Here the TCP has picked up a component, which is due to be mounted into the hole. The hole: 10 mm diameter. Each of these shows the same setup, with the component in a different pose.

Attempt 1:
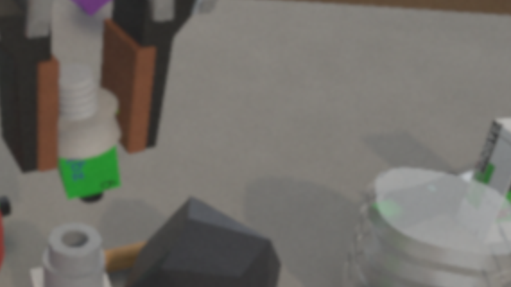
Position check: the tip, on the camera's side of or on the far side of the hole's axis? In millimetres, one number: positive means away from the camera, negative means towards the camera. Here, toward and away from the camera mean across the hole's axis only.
3

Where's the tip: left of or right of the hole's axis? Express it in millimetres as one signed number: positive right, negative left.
6

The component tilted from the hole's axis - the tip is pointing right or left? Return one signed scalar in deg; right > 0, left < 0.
9

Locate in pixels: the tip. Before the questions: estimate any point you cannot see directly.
(91, 195)

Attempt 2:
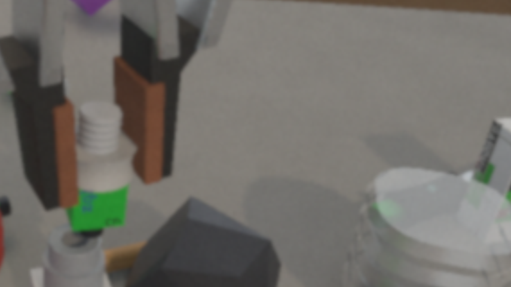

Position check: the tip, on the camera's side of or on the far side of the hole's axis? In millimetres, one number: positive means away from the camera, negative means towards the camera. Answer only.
1

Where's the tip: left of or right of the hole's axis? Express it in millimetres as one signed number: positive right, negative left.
6

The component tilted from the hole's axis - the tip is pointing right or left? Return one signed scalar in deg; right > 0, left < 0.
-2

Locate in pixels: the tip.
(90, 230)
